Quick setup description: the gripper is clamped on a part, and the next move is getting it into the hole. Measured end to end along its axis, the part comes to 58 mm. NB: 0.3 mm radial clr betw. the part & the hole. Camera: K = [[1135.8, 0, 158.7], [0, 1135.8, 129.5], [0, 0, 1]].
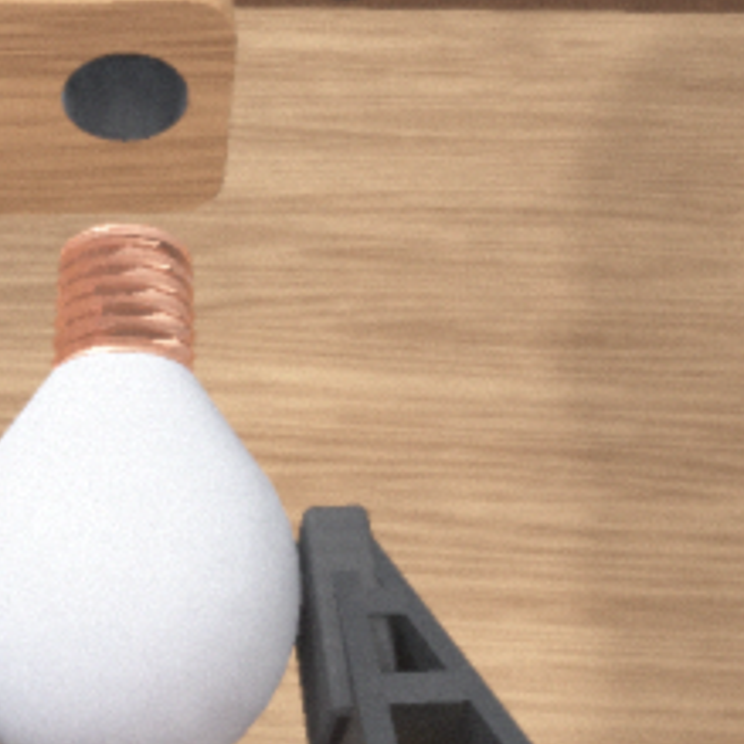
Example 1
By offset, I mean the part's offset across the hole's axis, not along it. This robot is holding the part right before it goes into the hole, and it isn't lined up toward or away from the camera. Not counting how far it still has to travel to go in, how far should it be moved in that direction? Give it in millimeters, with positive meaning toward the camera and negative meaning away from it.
+2.3 mm
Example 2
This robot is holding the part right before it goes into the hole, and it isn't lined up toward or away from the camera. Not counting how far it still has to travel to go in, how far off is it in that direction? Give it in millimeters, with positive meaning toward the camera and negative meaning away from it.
-2.3 mm
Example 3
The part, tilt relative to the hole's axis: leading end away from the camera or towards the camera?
towards
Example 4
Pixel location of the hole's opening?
[125, 98]
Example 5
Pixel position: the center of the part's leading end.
[126, 257]
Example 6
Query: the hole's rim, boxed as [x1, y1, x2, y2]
[61, 52, 188, 141]
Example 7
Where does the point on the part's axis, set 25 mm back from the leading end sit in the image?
[121, 452]
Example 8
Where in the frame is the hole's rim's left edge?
[61, 100]
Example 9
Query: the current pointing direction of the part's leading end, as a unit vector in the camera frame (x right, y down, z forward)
[0.00, -0.80, 0.60]
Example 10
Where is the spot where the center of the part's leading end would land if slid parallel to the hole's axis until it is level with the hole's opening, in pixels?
[122, 110]
